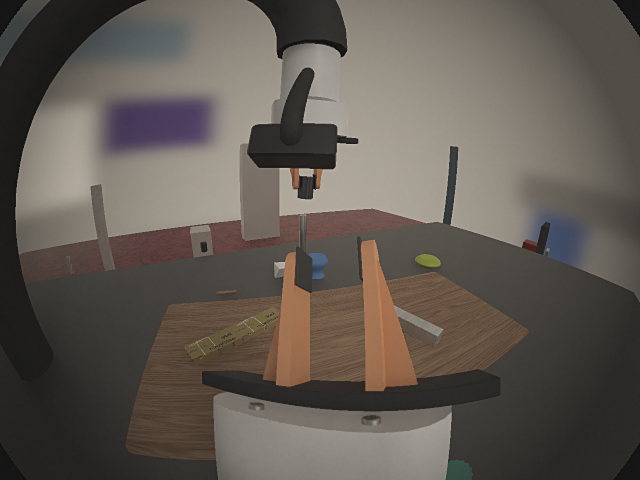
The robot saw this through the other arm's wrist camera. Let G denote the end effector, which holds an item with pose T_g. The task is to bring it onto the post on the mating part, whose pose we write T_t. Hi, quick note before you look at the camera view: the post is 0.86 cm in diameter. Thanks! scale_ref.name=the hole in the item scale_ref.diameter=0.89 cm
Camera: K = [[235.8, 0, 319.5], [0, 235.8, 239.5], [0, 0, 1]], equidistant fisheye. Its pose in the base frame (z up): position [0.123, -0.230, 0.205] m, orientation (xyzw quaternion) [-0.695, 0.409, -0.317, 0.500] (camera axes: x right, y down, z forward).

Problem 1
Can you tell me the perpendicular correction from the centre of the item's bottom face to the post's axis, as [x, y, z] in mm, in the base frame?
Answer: [13.6, 10.4, 0.0]
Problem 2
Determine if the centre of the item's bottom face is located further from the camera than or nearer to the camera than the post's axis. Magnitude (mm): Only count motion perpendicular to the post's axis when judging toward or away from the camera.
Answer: Unclear from this view: probably between 37 mm nearer and 12 mm nearer. I'd look again from closer, or from another side.
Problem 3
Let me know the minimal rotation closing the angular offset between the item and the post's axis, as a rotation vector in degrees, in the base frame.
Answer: [-4, 0, 0]
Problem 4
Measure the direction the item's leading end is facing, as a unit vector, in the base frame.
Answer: [-0.01, 0.06, -1.00]
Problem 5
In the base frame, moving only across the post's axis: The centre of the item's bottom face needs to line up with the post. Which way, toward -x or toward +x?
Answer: +x
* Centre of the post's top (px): [303, 214]
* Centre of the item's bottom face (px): [304, 198]
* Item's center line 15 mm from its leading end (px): [305, 184]
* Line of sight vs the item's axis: 81°
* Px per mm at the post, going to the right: 0.8
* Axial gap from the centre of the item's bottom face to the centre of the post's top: 22 mm
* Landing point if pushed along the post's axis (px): [304, 217]
